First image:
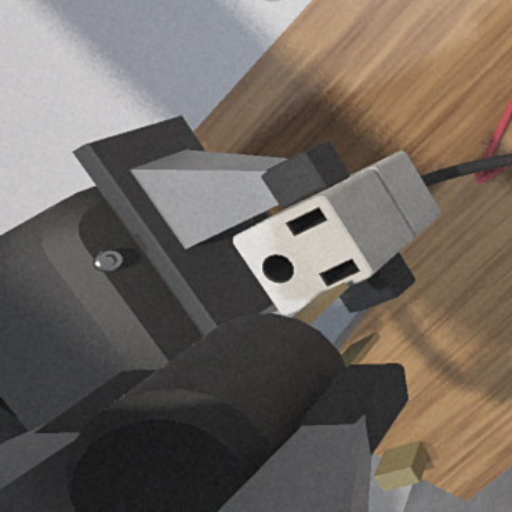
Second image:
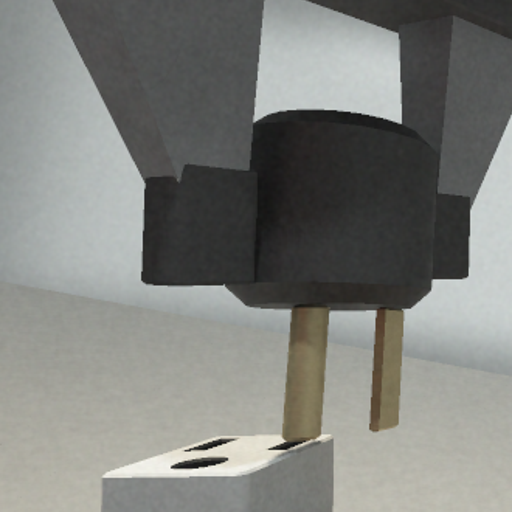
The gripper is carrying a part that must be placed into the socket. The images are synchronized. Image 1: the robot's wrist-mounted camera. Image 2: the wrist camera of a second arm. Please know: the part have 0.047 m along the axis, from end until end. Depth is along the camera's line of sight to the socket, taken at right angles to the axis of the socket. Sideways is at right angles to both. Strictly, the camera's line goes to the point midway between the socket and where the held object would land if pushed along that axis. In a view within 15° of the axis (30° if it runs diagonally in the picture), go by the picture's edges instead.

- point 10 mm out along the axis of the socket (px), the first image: (270, 279)

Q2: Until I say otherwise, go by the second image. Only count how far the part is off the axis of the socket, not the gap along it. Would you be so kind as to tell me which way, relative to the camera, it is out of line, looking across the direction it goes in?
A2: Toward the camera

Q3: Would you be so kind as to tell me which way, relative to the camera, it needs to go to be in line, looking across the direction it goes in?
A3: Away from the camera
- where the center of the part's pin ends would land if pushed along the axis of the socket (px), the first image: (335, 319)

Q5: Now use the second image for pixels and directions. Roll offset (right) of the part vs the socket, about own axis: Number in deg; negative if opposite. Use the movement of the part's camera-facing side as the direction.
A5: 0
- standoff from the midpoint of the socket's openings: 3 mm
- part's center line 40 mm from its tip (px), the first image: (195, 459)
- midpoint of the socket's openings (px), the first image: (302, 257)
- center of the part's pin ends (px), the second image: (324, 434)
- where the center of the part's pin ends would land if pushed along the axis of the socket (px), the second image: (324, 453)

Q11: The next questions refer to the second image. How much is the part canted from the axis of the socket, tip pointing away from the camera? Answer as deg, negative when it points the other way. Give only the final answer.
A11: -5
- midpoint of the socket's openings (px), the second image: (229, 452)

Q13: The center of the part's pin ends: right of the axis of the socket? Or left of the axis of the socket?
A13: right

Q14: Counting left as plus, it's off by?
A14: -12 mm
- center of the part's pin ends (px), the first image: (327, 326)
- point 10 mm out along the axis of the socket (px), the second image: (230, 385)

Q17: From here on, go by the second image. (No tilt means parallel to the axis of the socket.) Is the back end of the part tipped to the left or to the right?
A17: right

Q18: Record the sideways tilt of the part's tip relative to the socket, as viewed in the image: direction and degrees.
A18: Left, 3°
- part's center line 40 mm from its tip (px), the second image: (342, 173)
